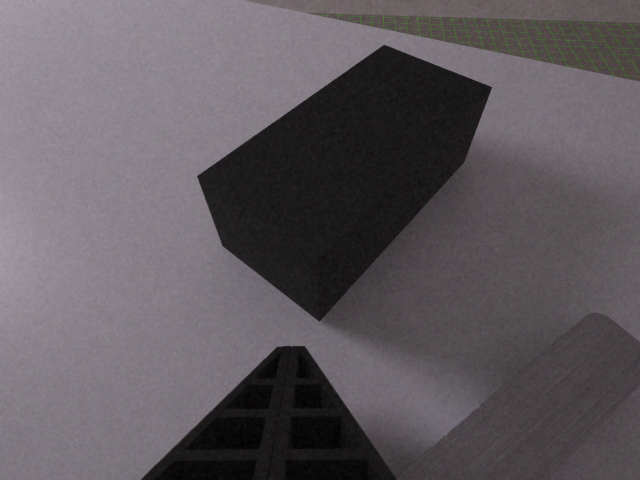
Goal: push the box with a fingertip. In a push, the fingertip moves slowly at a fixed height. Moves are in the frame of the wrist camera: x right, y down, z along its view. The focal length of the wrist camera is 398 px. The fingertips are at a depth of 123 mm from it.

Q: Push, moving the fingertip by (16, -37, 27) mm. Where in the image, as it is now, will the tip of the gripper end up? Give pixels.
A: (339, 245)

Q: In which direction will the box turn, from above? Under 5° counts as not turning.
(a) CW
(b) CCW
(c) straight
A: c

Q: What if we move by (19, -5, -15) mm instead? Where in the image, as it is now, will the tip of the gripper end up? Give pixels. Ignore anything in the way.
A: (358, 365)

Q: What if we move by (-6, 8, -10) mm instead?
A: (267, 405)
